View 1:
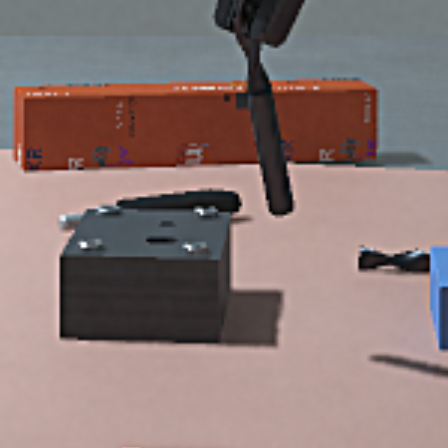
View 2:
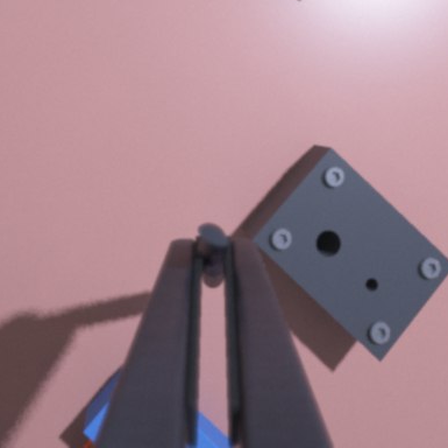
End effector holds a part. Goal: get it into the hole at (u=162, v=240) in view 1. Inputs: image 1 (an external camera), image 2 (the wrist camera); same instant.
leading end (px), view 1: [282, 210]
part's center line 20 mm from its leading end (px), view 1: [265, 122]
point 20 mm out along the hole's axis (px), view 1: [163, 145]
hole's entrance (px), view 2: [328, 243]
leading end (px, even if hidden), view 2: [213, 276]
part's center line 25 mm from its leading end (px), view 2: [213, 264]
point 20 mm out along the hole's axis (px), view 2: [353, 260]
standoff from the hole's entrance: 11.1 mm
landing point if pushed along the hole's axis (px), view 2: [208, 265]
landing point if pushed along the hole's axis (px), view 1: [281, 265]
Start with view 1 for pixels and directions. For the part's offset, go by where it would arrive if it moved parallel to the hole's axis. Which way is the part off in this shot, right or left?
It's off to the right.
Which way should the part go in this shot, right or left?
It should go left.
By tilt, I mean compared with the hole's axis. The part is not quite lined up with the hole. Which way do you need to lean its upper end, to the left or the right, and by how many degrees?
To the right, 11°
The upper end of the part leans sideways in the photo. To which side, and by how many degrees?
Left, 11°
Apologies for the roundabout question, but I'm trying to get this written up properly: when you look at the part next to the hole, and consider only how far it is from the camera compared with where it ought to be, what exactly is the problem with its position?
It's too close to the camera
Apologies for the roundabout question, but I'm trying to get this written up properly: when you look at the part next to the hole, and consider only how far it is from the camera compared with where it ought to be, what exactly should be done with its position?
Move it farther from the camera
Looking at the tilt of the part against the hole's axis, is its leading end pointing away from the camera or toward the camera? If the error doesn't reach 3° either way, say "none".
away
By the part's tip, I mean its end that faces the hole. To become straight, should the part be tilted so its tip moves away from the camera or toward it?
It should be tilted so its tip moves toward the camera.
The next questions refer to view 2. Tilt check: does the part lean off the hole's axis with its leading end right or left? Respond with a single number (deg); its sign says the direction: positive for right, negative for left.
6
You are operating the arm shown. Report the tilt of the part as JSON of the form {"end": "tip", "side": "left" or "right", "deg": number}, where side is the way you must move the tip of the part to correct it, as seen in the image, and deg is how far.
{"end": "tip", "side": "left", "deg": 6}
